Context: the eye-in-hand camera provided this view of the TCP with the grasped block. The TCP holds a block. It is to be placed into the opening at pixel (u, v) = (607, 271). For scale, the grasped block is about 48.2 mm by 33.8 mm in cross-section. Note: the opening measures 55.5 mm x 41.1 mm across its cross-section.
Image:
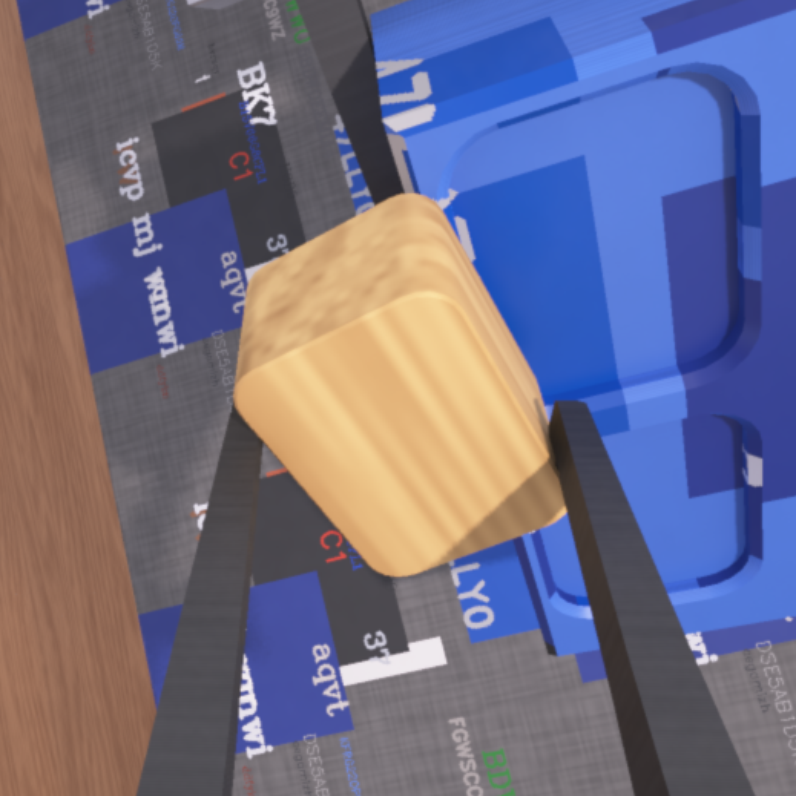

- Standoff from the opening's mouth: 1.4 mm

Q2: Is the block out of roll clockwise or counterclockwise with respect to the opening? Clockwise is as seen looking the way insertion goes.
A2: Counterclockwise

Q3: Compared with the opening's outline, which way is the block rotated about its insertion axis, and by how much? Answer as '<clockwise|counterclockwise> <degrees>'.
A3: counterclockwise 12

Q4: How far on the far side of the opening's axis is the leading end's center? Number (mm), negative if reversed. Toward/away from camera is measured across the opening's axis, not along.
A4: 2.1
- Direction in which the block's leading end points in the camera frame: [0.02, -0.65, 0.76]
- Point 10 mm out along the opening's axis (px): (623, 309)
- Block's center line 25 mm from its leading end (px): (409, 444)
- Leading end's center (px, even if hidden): (398, 343)
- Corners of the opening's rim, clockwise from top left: (436, 155), (744, 57), (749, 366), (509, 423)

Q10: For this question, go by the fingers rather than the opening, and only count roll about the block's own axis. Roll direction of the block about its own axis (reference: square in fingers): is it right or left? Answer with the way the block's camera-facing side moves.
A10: Left
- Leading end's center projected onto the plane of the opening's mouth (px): (397, 338)

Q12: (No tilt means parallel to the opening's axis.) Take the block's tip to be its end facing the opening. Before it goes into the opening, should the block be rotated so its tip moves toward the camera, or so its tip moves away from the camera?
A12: It should be rotated so its tip moves toward the camera.

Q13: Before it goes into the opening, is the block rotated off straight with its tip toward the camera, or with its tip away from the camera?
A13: It's rotated with its tip away from the camera.
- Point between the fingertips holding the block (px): (406, 411)

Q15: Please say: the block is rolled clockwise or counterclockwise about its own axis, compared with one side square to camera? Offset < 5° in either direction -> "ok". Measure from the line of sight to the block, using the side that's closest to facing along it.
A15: Counterclockwise
